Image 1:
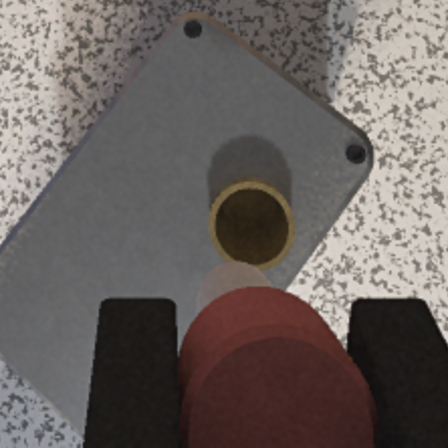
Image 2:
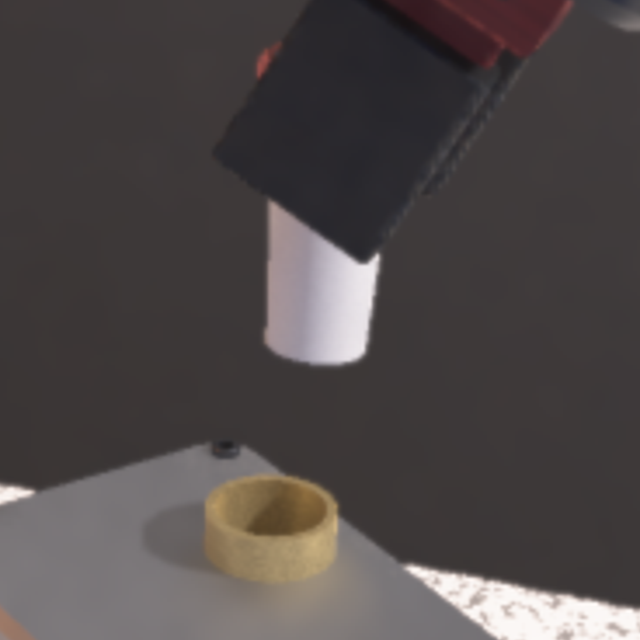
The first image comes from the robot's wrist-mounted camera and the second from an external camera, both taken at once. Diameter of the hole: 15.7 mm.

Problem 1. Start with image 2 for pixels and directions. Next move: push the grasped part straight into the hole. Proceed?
No. Swing the grasped part's rear end 2.9 degrees left and 6.1 degrees towards the camera, pivoting on its tip. Move the grasped part 5.4 mm left and 5.2 mm away from the camera. Then slide it straight in.
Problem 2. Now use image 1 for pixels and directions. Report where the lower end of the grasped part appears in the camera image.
[236, 302]
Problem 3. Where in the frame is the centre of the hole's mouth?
[251, 226]
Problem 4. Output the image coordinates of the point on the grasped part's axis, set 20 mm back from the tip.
[253, 354]
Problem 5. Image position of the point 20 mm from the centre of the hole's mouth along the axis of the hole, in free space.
[254, 249]
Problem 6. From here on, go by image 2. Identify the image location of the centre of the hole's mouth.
[271, 507]
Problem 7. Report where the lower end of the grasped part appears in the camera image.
[315, 345]
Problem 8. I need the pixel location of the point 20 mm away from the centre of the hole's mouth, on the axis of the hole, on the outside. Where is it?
[274, 380]
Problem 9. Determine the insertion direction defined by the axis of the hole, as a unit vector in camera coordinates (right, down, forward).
[0.00, 0.92, 0.38]
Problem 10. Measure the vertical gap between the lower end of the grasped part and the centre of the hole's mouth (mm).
28.3
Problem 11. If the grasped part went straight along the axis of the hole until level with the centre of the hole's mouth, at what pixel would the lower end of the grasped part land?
[309, 528]
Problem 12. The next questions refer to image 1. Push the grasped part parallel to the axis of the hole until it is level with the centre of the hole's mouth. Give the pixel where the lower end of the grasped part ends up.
[236, 259]
